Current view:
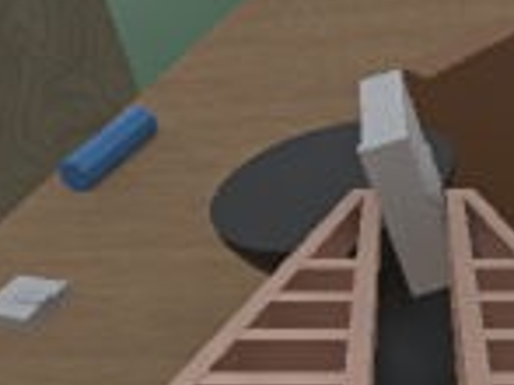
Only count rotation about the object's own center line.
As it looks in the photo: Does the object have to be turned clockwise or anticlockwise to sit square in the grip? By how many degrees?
clockwise, 18°
